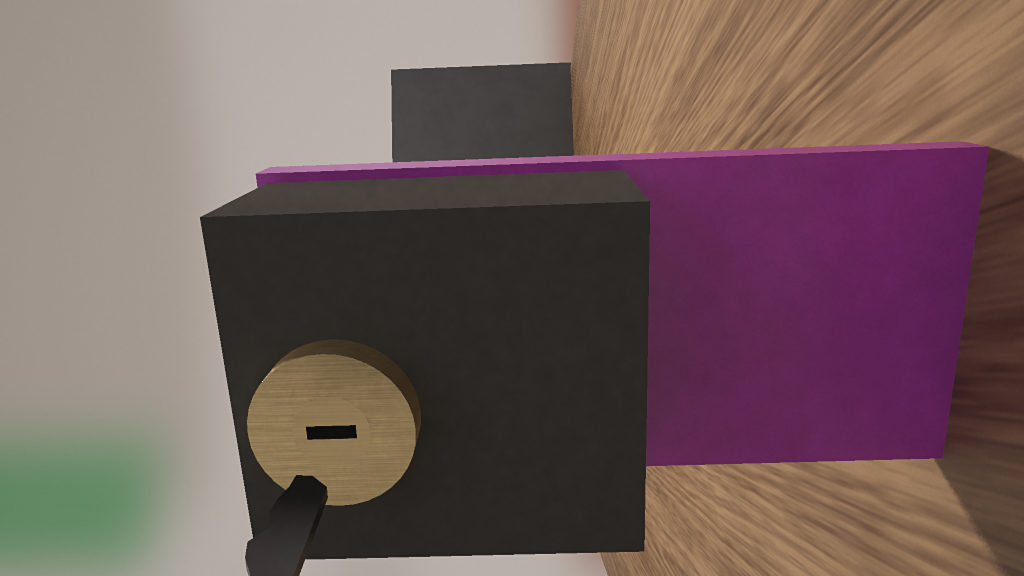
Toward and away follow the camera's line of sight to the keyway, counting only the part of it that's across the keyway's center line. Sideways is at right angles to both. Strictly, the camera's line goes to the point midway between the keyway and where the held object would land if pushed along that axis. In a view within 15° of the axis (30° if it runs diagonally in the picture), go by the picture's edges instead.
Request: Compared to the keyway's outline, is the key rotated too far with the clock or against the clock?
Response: with
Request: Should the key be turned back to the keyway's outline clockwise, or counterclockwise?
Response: counterclockwise
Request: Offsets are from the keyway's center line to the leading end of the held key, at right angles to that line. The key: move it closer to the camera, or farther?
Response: Farther
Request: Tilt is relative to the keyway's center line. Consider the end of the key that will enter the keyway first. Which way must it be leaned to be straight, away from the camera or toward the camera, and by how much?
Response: Away from the camera, 3°
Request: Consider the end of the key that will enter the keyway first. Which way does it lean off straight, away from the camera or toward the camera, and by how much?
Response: Toward the camera, 3°
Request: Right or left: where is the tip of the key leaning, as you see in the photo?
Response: left
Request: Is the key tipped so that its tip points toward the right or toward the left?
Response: Its tip points toward the left.
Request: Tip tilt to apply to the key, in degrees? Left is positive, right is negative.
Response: -2°
